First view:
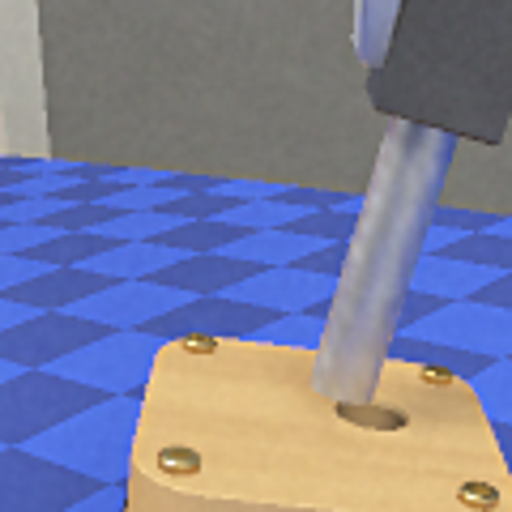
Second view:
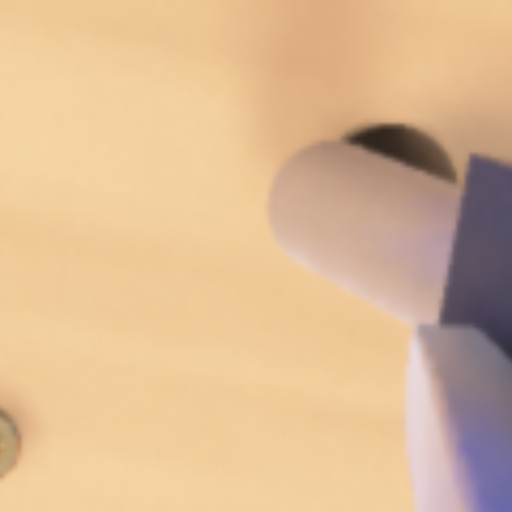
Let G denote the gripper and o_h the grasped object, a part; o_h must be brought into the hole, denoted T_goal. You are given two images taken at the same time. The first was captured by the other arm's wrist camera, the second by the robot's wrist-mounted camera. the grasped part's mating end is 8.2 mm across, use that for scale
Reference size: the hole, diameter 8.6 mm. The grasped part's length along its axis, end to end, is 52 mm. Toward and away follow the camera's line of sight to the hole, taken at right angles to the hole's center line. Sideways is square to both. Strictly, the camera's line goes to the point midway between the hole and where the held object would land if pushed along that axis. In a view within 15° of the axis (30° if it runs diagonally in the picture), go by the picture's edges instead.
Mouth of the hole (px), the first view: (372, 413)
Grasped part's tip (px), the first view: (340, 389)
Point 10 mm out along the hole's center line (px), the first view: (386, 340)
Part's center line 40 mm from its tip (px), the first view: (442, 76)
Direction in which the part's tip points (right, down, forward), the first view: [-0.31, 0.87, 0.39]
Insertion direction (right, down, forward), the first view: [-0.19, 0.89, 0.41]
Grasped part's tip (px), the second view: (330, 206)
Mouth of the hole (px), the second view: (393, 191)
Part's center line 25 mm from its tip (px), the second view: (494, 284)
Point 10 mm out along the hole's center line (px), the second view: (436, 212)
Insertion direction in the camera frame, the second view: [-0.01, 0.03, 1.00]
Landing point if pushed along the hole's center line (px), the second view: (318, 199)
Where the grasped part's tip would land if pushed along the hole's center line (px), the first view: (336, 413)
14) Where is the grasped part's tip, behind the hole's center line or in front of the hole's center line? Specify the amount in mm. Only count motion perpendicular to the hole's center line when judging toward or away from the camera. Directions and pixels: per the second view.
In front, 4.0 mm
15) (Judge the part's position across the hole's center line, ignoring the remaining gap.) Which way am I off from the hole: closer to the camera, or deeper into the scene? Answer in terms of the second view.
Closer to the camera.
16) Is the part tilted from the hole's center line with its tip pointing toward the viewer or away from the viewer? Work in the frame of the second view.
Toward
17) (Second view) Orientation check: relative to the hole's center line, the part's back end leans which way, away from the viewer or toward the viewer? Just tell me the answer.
Away
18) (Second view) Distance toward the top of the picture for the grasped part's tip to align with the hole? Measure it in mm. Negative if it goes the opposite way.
2.7
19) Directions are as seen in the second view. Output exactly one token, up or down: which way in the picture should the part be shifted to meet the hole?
up
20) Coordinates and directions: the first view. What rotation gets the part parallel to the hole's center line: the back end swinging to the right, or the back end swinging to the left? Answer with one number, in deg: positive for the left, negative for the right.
7
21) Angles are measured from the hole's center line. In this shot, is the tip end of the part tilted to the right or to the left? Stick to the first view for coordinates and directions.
It's tilted to the left.
